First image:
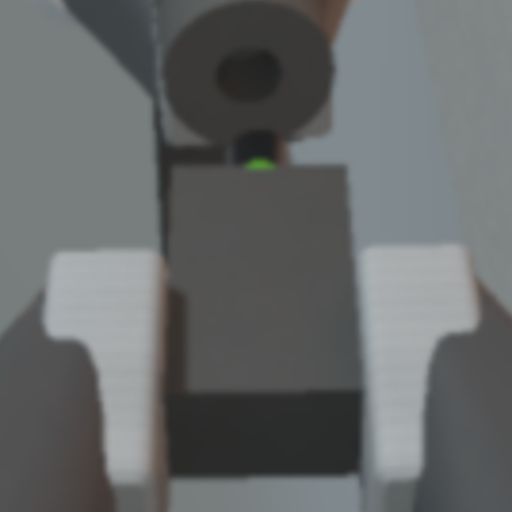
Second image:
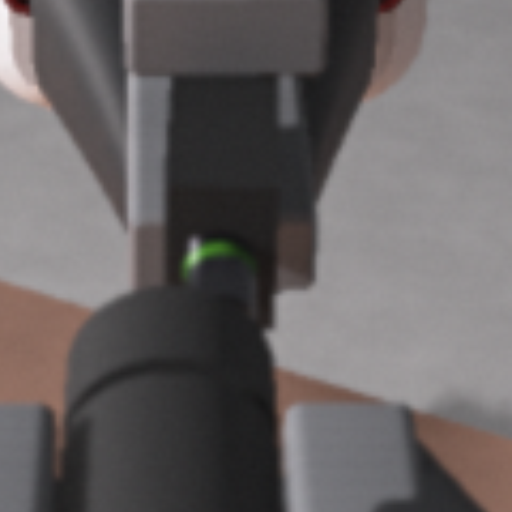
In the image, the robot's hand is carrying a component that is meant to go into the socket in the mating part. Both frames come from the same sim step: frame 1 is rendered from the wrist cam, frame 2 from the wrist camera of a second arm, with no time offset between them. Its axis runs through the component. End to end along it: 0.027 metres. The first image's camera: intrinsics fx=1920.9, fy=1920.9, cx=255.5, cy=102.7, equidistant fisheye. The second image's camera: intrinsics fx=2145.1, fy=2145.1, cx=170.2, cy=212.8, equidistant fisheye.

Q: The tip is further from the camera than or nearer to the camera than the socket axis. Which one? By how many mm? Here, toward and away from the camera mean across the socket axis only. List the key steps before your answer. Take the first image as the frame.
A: The first image: tip at (259, 153), socket at (248, 75)
The second image: tip at (218, 321), socket at (170, 372)
Let g be the gap along the axis, d the offset away from the first image's camera, and s the offset to the right in the first image
s ≈ -0.2 mm
In the first image it looks 5.4 mm out along the axis: 0.54 g + 0.84 d = 5.4
In the second image it looks 3.1 mm out along the axis: 0.59 g - 0.1 d - 0.8 s = 3.1
Solving: g = 5.5 mm, d = 2.9 mm
Answer: 2.9 mm further
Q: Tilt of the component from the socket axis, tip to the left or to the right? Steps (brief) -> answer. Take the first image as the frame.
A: Tip at (259, 153)
20 mm back along its center line: (262, 351)
If it were straight, that would be at (291, 341)
The difference has a component of 30.5 px to the left
At about 16.5 px/mm, that's 30.5 / 16.5 = 1.8 mm
Its tail end leans asin(1.8 / 20) = 5° that way, so its tip points to the right
Answer: Right
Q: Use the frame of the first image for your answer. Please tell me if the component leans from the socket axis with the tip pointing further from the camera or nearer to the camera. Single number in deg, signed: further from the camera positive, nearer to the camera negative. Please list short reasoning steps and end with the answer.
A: Tip at (259, 153)
20 mm back along its center line: (262, 351)
If it were straight, that would be at (291, 341)
The difference has a component of 5.9 px further from the camera
At about 12.43 px/mm, that's 5.9 / 12.43 = 0.5 mm
Its tail end leans asin(0.5 / 20) = 1° that way, so its tip points nearer to the camera
Answer: -1
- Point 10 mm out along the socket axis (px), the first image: (263, 156)
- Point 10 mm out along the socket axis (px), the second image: (170, 278)
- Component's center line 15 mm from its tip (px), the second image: (222, 176)
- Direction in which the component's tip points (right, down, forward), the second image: [-0.04, 0.60, -0.80]
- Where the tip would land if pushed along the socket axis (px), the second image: (220, 374)
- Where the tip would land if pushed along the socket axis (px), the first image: (251, 110)
